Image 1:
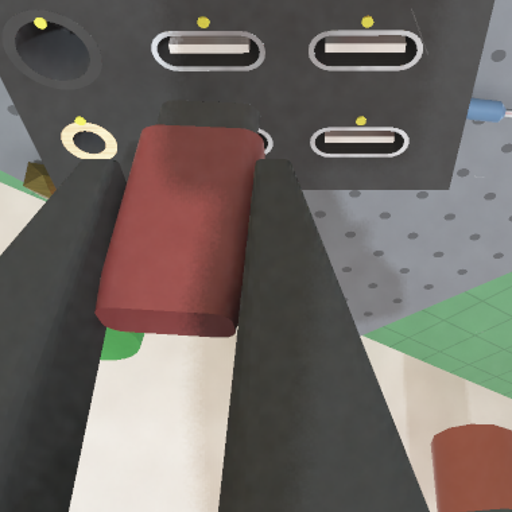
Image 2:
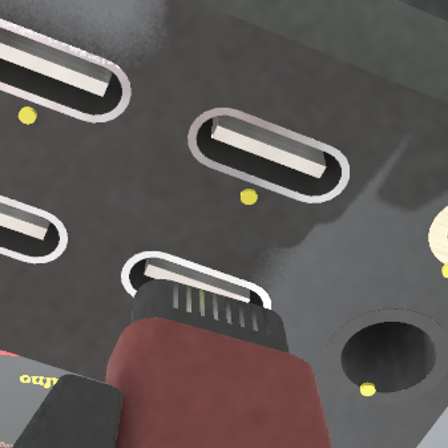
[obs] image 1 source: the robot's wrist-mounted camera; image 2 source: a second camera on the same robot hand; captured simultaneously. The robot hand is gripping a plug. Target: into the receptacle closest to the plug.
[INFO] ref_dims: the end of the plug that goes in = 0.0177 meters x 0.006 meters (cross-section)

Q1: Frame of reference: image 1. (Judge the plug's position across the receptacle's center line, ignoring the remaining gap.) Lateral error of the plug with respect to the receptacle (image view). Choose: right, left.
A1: Right
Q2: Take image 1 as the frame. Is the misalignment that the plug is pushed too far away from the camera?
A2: Yes
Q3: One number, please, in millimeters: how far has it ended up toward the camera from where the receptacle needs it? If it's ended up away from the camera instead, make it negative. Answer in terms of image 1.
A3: -6.0 mm
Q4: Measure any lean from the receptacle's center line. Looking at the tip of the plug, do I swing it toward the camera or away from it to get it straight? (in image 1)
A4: Away
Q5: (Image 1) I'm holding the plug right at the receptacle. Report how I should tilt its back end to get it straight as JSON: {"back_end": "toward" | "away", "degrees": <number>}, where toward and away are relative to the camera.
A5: {"back_end": "toward", "degrees": 6}
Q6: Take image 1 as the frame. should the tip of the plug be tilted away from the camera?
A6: yes
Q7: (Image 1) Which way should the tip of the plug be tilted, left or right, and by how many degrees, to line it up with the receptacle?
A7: Left, 2 degrees
